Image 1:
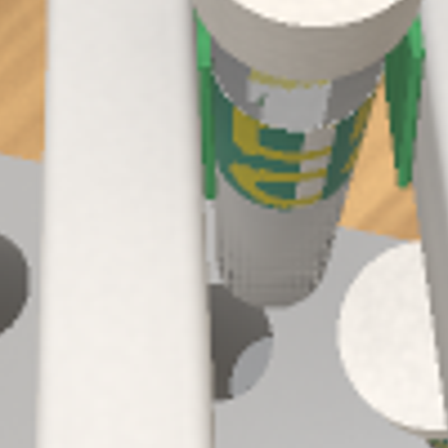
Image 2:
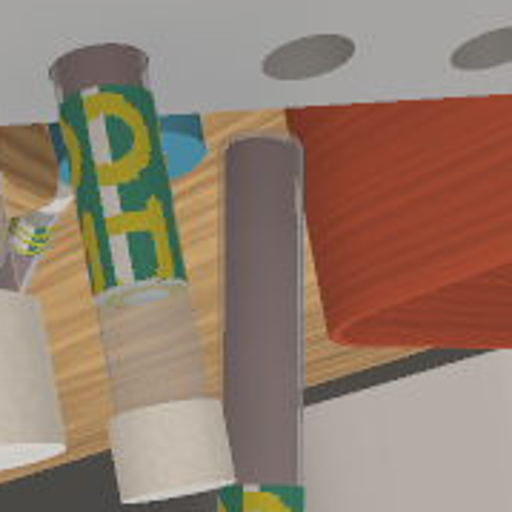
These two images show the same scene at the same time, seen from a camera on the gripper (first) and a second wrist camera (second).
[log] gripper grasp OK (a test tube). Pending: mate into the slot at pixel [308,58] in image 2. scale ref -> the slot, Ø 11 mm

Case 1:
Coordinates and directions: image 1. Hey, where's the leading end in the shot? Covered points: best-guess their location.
[271, 254]
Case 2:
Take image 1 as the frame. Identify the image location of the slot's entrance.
[214, 342]
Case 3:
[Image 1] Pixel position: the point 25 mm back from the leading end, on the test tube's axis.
[279, 191]
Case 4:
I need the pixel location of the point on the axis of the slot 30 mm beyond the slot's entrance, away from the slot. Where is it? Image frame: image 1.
[140, 292]
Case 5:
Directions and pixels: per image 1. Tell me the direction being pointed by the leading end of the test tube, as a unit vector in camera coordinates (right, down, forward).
[-0.01, 0.38, 0.92]
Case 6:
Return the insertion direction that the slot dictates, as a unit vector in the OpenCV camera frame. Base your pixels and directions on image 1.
[0.18, 0.36, 0.92]
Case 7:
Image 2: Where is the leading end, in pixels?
[260, 142]
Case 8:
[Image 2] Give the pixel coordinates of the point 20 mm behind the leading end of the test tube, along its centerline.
[260, 307]
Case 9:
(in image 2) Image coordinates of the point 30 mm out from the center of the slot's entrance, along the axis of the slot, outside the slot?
[358, 313]
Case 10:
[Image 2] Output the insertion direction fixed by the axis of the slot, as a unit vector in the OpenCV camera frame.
[-0.19, -0.98, 0.04]
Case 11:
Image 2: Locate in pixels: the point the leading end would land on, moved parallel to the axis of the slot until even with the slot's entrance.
[250, 93]
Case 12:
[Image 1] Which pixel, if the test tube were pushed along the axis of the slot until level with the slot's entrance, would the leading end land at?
[282, 266]
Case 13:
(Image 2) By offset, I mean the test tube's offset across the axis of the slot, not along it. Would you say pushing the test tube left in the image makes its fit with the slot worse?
Yes
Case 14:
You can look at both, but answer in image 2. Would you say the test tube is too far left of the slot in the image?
Yes
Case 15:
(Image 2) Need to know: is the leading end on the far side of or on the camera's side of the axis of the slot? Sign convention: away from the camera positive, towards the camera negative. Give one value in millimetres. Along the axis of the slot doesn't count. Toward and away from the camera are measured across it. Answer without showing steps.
5.9
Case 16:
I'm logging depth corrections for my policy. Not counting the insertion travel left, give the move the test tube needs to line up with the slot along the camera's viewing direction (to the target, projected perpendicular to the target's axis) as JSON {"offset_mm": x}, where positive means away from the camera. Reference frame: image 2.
{"offset_mm": -5.9}
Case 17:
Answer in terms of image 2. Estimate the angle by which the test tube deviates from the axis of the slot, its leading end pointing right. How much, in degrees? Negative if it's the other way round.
11
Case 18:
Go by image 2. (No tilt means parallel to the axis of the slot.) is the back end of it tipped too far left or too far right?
left
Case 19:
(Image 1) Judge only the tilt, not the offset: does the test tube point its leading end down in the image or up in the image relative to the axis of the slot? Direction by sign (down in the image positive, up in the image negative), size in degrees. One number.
1
